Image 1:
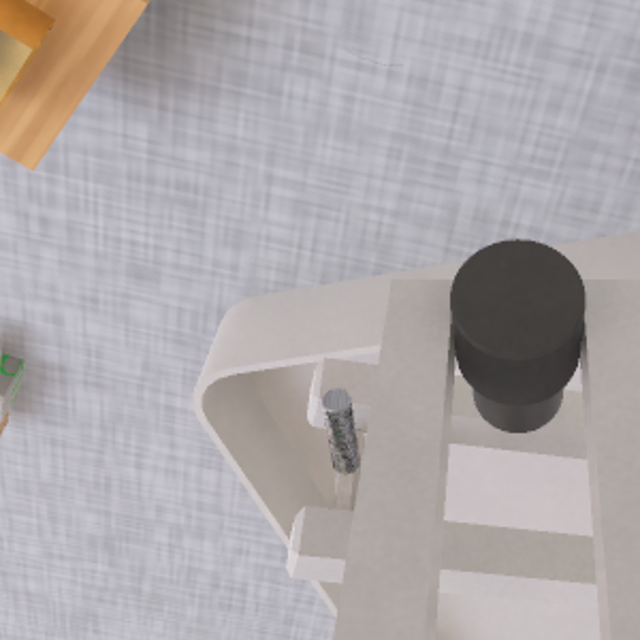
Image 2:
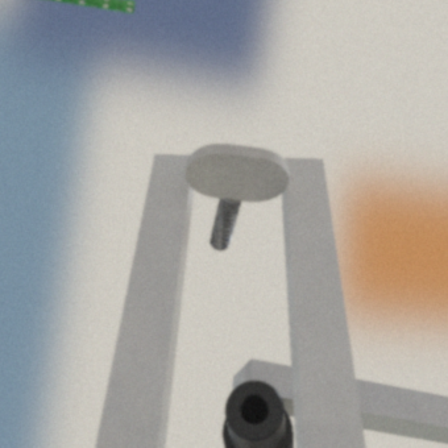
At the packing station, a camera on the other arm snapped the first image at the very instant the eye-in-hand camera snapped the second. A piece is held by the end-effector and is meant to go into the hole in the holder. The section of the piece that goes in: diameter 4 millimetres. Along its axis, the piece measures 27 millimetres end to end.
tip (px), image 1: (336, 399)
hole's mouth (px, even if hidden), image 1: (518, 391)
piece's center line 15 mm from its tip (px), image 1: (346, 462)
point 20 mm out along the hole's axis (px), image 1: (518, 451)
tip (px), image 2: (219, 242)
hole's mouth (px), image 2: (254, 409)
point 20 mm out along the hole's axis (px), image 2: (247, 363)
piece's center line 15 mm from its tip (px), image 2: (231, 195)
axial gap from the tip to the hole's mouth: 16.6 mm
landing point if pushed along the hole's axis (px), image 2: (226, 286)
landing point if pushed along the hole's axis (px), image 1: (317, 346)
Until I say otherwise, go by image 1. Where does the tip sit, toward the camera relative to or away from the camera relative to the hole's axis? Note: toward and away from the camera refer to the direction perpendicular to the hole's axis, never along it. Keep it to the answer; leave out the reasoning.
away
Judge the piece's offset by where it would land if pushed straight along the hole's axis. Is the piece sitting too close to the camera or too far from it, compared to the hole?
Too far
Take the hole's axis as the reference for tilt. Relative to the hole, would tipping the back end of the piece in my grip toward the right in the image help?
Yes
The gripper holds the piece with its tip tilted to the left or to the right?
The tip is tilted to the right.
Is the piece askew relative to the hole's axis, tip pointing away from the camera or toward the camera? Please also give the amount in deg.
13 degrees away
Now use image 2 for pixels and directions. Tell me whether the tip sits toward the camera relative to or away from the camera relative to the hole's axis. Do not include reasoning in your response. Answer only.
away
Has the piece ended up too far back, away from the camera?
Yes
